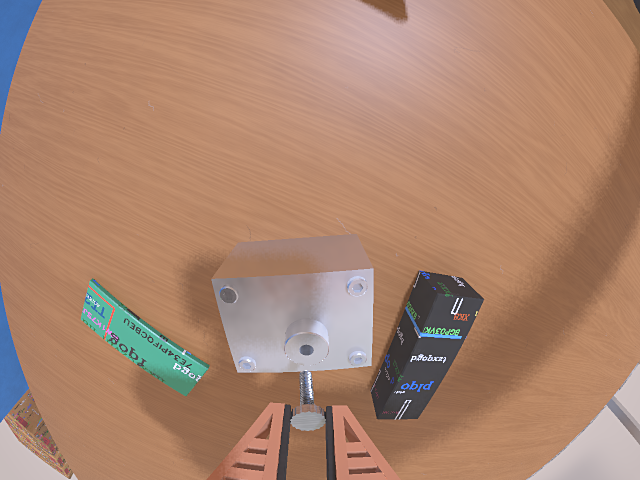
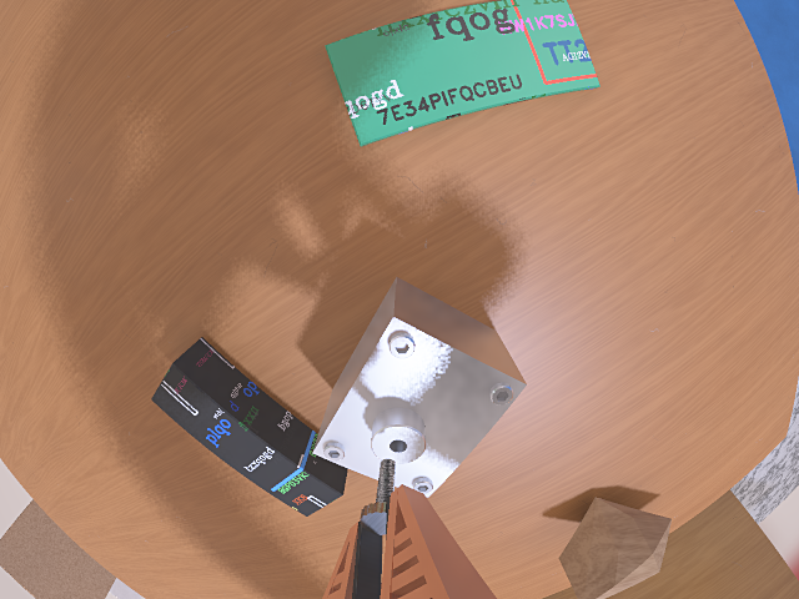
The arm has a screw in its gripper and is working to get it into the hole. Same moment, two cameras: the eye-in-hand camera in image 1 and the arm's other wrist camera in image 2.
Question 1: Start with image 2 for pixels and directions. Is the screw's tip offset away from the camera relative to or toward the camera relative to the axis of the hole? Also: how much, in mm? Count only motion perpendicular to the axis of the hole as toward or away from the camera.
toward, 1.8 mm
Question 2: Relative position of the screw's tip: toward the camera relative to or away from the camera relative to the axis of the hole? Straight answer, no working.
toward
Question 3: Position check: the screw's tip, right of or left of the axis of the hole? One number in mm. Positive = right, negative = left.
-2.4
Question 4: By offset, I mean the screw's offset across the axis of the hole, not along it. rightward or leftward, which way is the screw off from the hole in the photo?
leftward
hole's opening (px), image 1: (306, 350)
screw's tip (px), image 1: (305, 374)
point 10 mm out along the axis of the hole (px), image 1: (306, 370)
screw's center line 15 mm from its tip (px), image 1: (307, 411)
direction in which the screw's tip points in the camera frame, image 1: [-0.08, -0.31, 0.95]
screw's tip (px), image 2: (388, 463)
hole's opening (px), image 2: (398, 446)
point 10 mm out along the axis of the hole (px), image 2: (397, 472)
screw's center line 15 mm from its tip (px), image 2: (383, 511)
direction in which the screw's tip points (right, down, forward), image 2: [0.03, -0.34, 0.94]
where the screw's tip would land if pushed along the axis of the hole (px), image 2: (389, 441)
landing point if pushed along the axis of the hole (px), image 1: (306, 356)
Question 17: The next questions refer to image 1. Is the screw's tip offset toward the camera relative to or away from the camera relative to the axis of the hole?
away
